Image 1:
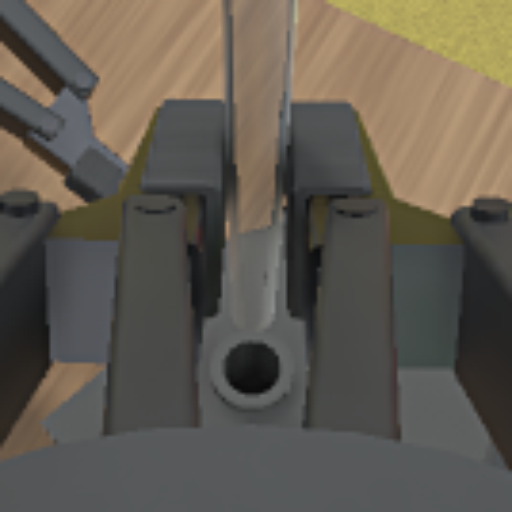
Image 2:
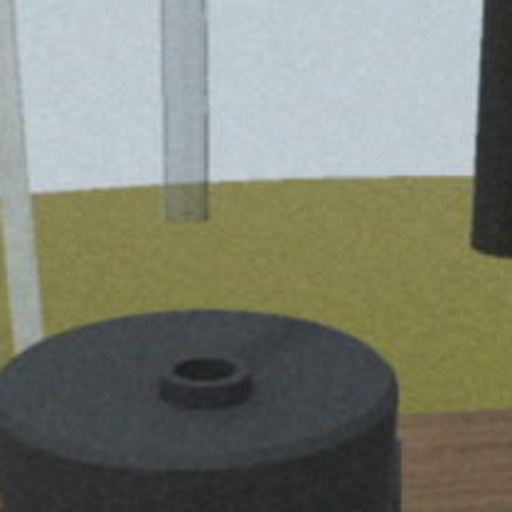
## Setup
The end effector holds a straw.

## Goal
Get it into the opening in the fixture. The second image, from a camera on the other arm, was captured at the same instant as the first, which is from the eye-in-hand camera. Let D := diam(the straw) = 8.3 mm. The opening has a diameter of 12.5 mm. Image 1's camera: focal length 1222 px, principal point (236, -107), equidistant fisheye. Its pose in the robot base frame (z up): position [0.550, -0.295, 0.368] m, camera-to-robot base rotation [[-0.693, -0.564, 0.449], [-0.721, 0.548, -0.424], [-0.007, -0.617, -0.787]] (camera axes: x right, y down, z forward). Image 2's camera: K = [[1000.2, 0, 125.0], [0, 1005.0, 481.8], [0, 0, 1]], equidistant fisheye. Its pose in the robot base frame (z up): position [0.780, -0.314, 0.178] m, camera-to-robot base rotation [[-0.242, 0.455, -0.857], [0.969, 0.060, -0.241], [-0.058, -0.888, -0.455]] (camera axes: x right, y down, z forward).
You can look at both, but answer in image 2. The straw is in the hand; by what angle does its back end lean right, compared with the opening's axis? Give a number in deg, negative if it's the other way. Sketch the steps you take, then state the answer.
Tip at (186, 218)
30 mm back along its center line: (184, 53)
If it were straight, that would be at (179, 53)
The difference has a component of 5.1 px right
At about 5.73 px/mm, that's 5.1 / 5.73 = 0.9 mm
Its back end leans asin(0.9 / 30) = 2° that way, so its tip points left
So: 2
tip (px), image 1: (252, 312)
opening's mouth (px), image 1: (252, 367)
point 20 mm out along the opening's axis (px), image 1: (252, 341)
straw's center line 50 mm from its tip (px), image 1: (254, 223)
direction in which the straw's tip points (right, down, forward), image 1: [0.00, 0.59, 0.81]
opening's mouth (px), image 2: (205, 369)
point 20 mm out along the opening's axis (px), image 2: (201, 269)
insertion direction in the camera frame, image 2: [0.06, 0.89, 0.46]
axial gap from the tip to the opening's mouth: 30.1 mm
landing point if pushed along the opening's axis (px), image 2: (192, 372)
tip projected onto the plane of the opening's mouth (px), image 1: (252, 355)
